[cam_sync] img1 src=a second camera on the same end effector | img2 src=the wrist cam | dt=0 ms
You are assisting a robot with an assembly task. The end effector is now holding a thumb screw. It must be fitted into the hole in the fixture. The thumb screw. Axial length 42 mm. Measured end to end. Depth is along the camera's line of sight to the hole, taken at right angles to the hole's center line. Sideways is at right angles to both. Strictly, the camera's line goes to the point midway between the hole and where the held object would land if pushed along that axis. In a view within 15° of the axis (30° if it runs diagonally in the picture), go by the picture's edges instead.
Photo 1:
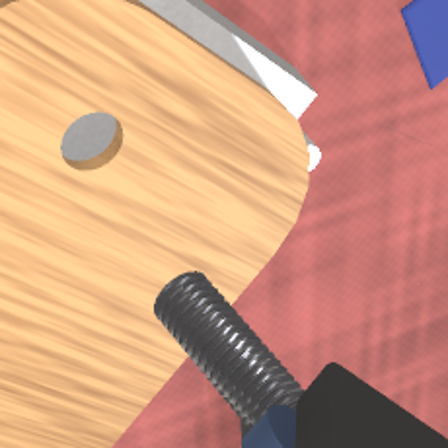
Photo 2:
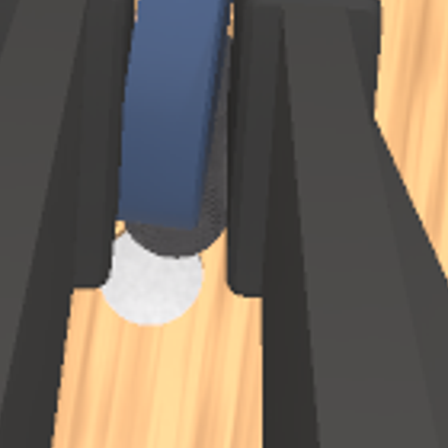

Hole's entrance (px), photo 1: (92, 141)
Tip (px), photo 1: (179, 294)
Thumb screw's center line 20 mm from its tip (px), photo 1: (276, 409)
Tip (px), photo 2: (176, 209)
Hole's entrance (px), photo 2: (151, 272)
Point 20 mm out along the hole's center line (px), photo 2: (148, 230)
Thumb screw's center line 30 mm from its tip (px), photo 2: (188, 18)
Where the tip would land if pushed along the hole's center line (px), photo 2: (176, 276)
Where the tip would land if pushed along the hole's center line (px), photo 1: (82, 154)
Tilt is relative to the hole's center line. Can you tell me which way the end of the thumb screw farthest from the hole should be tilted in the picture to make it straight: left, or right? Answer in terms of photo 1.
Left
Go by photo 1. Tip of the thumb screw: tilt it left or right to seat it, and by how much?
Right by 5°
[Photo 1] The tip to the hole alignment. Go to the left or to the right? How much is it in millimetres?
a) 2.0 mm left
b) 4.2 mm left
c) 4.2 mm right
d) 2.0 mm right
d
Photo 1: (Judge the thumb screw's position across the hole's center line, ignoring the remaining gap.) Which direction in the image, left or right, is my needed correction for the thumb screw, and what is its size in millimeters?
Right, 2.0 mm
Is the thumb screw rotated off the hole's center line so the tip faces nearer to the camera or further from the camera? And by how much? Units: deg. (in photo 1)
Nearer, 11°
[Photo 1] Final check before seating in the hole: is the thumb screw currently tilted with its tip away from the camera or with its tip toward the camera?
It is tilted with its tip 11° toward the camera.
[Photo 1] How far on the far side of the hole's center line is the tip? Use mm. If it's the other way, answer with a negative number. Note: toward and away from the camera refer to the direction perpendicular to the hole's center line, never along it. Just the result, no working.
0.7
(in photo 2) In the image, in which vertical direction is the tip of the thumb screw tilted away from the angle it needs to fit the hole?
Down
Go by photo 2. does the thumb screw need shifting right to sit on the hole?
no
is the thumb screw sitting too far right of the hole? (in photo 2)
yes
